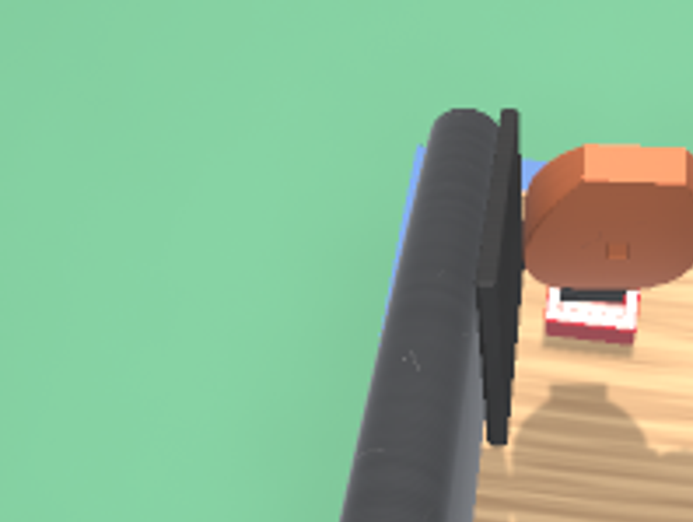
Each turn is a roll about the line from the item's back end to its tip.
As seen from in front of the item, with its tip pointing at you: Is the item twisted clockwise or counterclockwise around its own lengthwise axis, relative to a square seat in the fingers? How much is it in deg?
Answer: Counterclockwise, 1 degree
